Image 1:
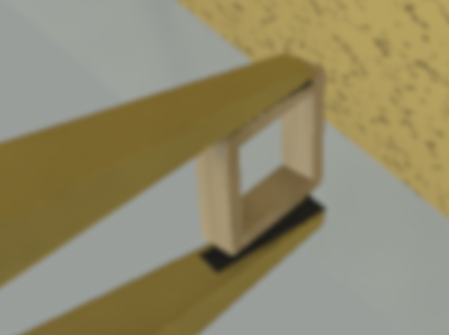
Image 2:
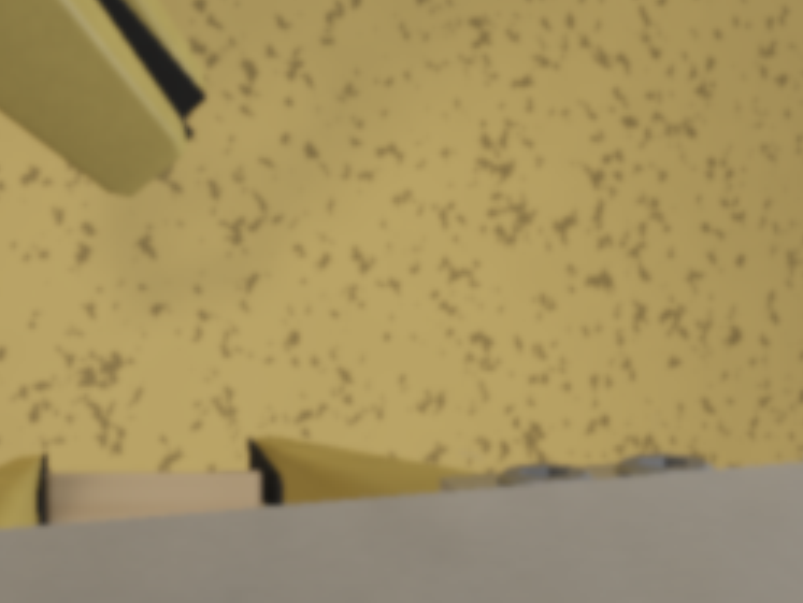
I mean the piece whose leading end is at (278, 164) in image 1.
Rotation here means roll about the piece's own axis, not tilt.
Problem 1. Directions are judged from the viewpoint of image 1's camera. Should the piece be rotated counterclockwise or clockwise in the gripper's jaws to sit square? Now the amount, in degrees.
5 degrees counterclockwise

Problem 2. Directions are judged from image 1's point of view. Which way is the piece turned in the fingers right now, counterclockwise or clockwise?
Clockwise

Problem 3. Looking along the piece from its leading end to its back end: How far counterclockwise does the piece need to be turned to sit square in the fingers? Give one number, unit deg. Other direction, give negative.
5
